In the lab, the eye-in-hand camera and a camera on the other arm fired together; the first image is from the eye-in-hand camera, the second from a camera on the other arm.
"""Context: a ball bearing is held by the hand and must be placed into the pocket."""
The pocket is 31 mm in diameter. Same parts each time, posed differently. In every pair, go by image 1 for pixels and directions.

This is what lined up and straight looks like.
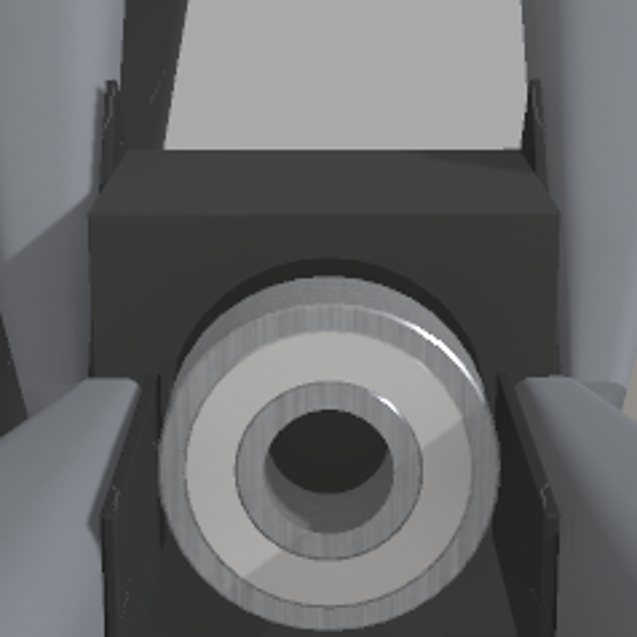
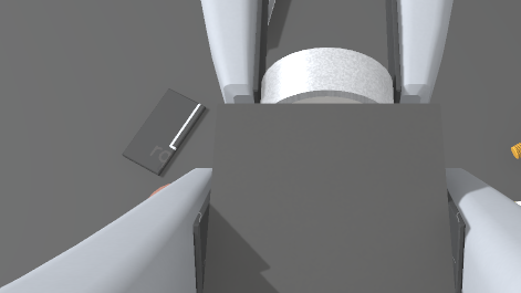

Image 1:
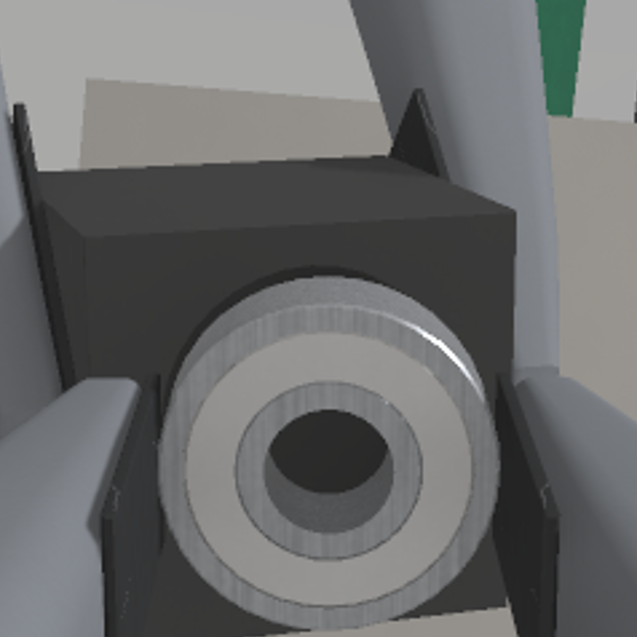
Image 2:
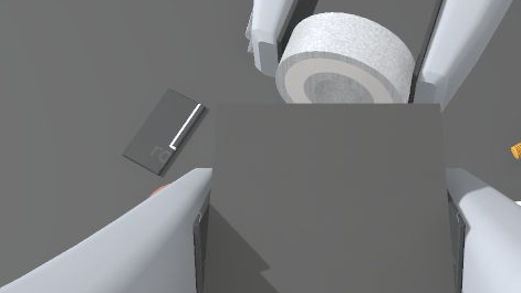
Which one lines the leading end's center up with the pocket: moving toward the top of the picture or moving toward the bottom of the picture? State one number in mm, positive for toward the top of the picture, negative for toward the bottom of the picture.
-2
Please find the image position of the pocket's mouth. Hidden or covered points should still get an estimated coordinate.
(311, 417)
